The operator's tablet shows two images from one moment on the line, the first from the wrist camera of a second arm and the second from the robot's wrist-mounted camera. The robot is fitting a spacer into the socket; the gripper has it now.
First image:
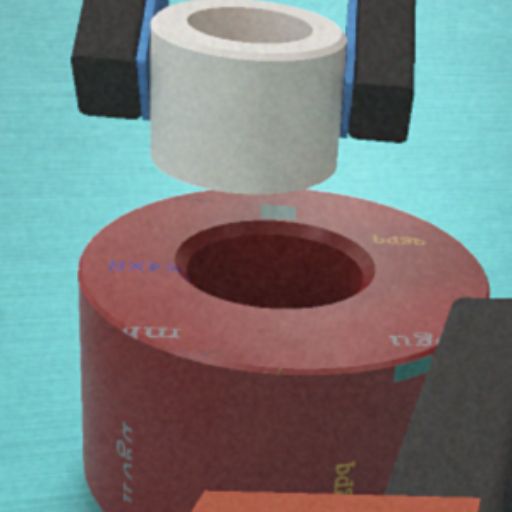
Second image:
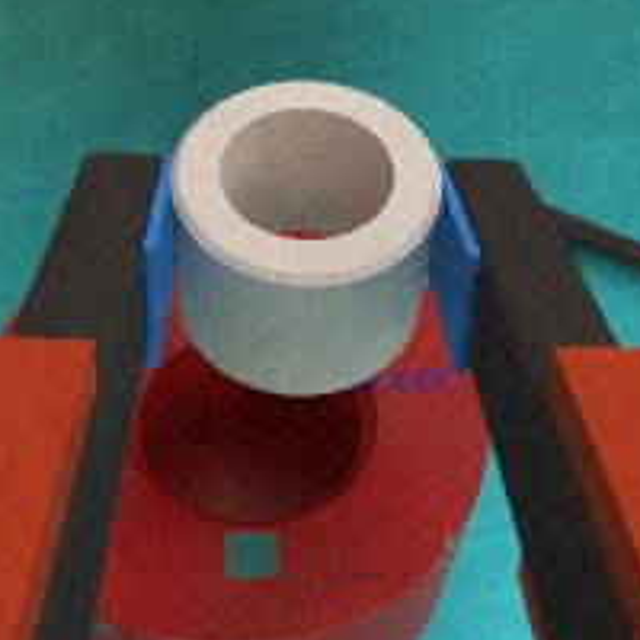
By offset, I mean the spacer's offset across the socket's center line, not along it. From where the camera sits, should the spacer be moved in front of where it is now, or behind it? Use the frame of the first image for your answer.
behind
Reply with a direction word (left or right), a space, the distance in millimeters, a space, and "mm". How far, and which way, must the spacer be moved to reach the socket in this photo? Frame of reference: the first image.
right 6 mm
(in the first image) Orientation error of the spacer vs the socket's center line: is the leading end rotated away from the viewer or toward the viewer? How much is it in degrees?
0°
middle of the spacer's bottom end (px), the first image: [245, 157]
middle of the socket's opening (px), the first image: [276, 261]
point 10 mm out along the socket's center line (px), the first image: [279, 210]
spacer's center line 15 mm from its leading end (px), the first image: [248, 70]
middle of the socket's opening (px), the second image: [249, 412]
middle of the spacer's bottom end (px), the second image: [299, 291]
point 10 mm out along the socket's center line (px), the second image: [250, 373]
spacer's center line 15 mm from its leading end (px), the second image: [304, 214]
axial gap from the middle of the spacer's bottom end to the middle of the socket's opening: 21 mm
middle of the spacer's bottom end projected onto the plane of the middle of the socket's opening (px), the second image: [292, 383]
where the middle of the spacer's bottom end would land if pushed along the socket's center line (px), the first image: [240, 272]
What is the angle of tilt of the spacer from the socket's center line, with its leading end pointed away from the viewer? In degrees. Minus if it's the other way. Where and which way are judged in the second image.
0
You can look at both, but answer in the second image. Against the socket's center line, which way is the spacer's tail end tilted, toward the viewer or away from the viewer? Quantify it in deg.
0°
